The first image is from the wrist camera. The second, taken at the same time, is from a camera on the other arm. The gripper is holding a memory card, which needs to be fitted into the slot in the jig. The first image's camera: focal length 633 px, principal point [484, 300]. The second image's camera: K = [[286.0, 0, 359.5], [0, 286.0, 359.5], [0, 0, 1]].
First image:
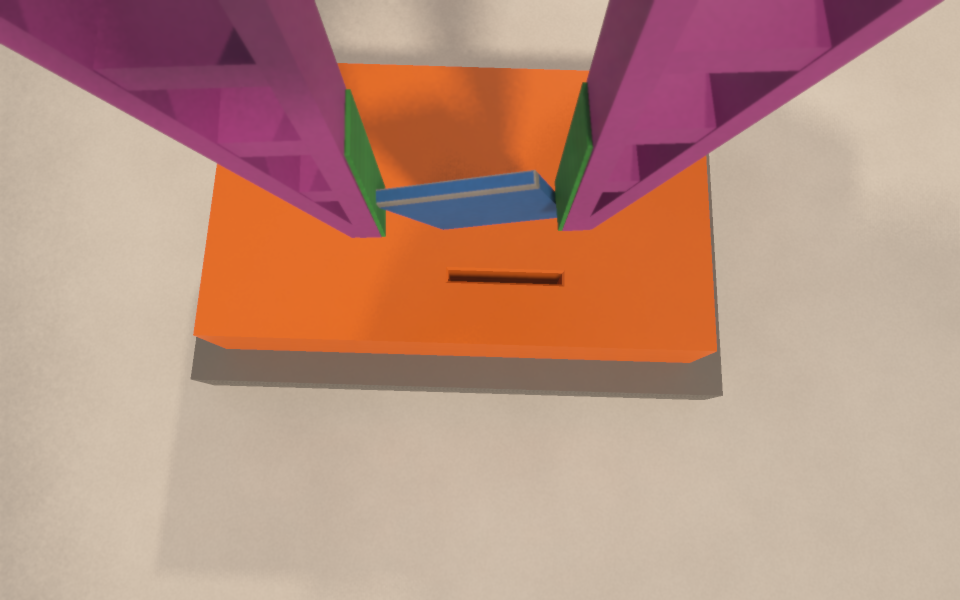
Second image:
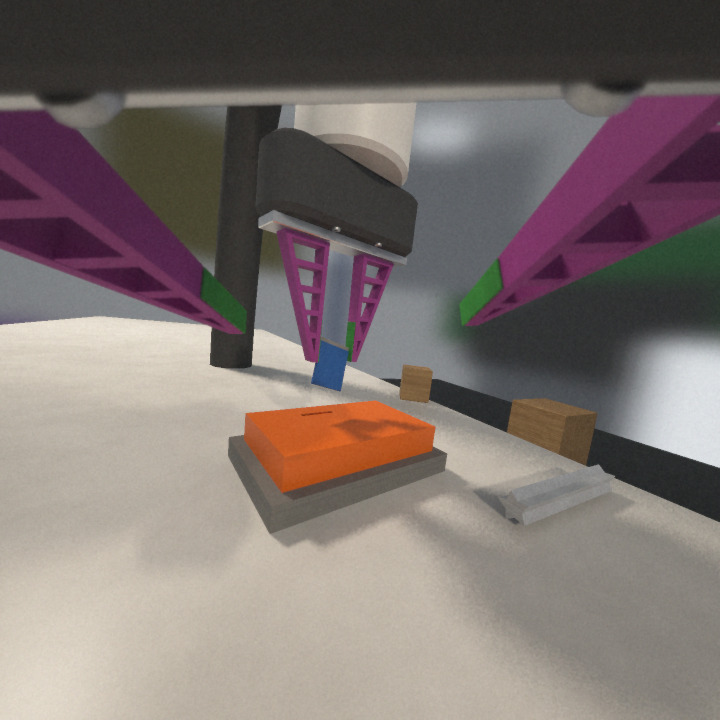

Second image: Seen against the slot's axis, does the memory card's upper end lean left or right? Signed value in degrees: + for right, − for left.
+6

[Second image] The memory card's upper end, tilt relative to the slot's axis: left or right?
right

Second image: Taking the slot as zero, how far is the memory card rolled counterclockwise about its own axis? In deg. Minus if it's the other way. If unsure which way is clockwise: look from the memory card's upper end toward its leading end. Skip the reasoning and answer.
+4

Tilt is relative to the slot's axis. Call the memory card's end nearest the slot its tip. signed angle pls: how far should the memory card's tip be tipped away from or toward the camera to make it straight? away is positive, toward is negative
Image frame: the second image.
+19°

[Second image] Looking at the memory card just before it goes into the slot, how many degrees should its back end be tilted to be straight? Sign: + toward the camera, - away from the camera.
+19°

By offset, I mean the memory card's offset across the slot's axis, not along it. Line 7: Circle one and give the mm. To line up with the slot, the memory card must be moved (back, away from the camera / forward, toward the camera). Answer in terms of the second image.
Back, away from the camera, 4.4 mm

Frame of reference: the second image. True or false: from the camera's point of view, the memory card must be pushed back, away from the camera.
True

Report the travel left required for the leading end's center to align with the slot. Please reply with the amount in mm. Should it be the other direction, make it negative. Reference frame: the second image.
+3.9

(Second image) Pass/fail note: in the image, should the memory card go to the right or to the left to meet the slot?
To the left
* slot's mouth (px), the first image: [505, 276]
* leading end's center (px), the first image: [504, 217]
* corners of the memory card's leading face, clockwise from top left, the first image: [442, 219], [567, 205], [568, 216], [443, 229]
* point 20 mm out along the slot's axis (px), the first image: [509, 247]
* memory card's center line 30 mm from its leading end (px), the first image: [454, 190]
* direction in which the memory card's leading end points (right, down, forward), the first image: [0.26, 0.00, 0.96]
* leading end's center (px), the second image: [326, 387]
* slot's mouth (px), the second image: [318, 413]
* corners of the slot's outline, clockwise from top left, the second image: [301, 414], [332, 411], [333, 412], [302, 415]
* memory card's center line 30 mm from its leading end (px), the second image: [335, 345]
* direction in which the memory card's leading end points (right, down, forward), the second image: [-0.18, 0.96, -0.22]
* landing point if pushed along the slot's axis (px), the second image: [323, 415]
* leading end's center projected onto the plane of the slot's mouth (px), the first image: [500, 250]
